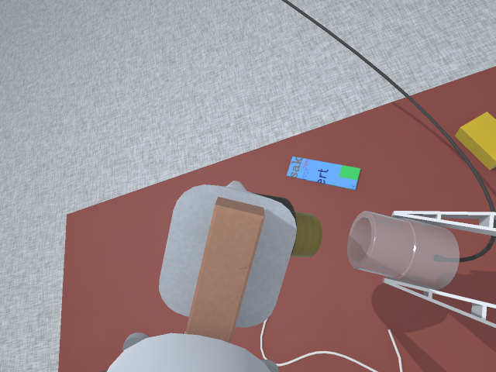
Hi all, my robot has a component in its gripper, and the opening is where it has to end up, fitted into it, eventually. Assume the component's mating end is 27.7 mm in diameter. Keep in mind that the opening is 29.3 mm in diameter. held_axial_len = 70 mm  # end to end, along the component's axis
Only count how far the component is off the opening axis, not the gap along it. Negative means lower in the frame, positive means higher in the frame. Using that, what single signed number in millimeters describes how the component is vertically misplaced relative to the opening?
-5.3 mm
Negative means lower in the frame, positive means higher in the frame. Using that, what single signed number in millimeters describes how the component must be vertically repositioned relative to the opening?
+5.3 mm
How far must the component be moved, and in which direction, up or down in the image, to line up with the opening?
5.3 mm up
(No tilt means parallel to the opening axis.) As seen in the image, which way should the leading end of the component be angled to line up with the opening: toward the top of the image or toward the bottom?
bottom
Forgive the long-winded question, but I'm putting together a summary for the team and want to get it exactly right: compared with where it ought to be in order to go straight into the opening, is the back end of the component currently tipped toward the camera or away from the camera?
Toward
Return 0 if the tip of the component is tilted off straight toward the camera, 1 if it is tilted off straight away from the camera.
1
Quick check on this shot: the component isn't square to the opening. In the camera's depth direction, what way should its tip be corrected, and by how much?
Toward the camera, 18°
